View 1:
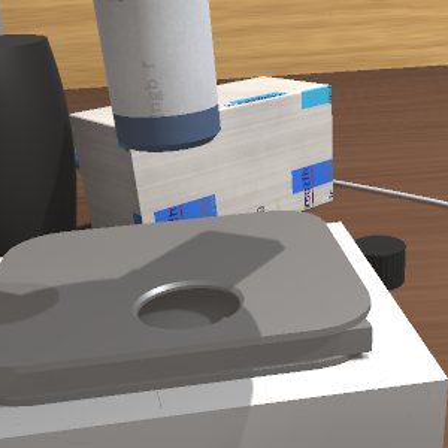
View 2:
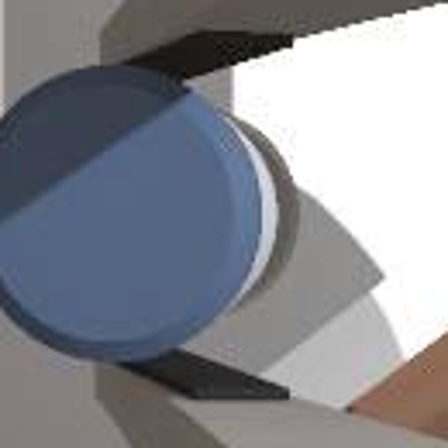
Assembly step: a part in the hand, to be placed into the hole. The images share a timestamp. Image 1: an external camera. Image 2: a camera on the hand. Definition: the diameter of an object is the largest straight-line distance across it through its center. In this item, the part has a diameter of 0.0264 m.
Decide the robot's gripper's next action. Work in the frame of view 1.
It's lined up and straight, so guide it straight in.
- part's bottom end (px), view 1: (170, 140)
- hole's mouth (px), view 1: (188, 302)
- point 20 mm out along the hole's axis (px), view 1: (179, 238)
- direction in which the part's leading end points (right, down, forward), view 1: [0.05, 0.85, 0.52]
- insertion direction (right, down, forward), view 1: [0.05, 0.85, 0.52]
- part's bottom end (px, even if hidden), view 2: (173, 214)
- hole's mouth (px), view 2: (194, 213)
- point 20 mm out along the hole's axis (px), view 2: (182, 213)
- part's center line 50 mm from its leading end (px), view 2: (118, 213)
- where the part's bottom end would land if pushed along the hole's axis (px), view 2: (204, 215)
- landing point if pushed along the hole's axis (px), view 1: (192, 304)
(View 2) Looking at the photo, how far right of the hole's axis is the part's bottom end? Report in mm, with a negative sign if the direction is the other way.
+2
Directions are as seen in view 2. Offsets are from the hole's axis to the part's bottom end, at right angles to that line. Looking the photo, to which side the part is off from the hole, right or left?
Right
